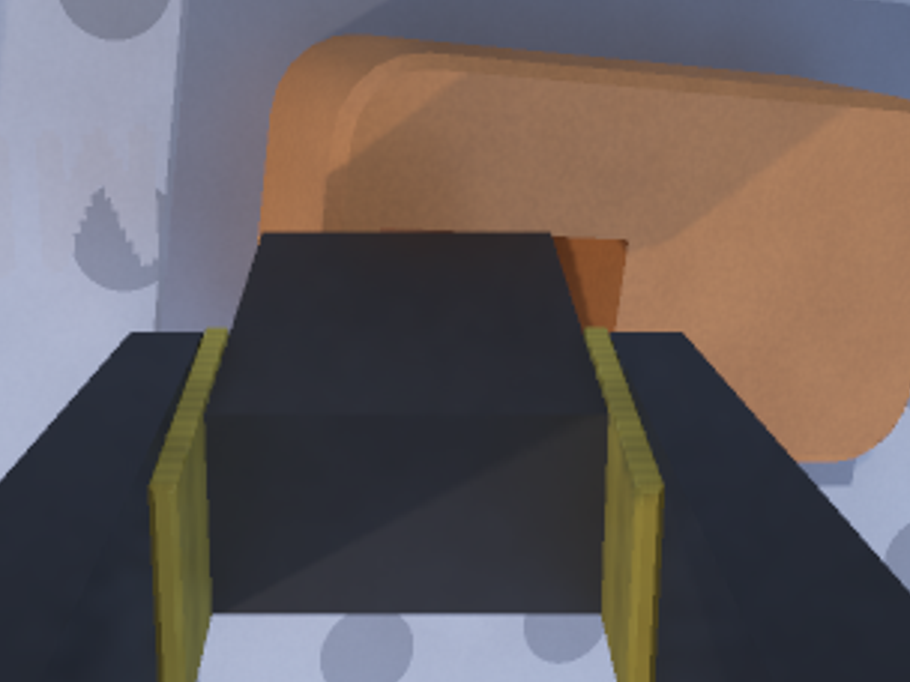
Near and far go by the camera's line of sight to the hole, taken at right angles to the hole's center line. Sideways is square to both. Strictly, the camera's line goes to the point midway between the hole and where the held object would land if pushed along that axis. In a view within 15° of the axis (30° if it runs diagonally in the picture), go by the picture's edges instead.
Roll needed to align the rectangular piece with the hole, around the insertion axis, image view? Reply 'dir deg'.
cw 8
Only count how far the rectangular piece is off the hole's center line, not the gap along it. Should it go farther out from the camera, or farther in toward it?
Farther out from the camera, 13.6 mm.
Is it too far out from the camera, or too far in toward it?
Too far in toward the camera, 13.6 mm.
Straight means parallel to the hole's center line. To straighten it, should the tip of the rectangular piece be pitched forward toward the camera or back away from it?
The tip should be pitched forward toward the camera.
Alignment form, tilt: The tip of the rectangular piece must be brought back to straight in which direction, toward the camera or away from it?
The tip must be brought back 16° toward the camera.
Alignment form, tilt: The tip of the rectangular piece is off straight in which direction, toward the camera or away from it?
The tip is off straight by 16° away from the camera.
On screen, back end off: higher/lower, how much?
Lower, 13°
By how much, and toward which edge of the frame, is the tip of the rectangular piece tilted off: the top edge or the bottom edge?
13° toward the top edge
